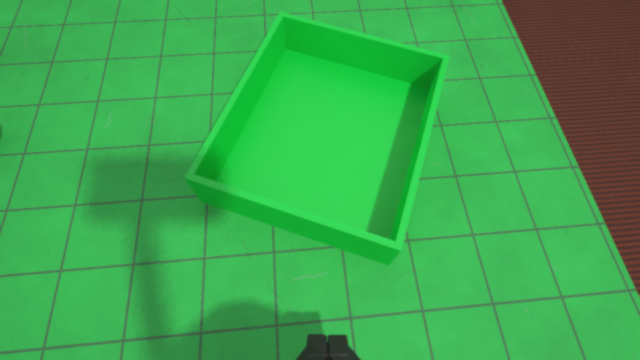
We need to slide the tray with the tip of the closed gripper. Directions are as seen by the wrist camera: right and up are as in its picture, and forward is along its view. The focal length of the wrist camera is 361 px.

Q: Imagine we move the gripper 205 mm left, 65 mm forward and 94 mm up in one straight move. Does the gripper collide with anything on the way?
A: No.
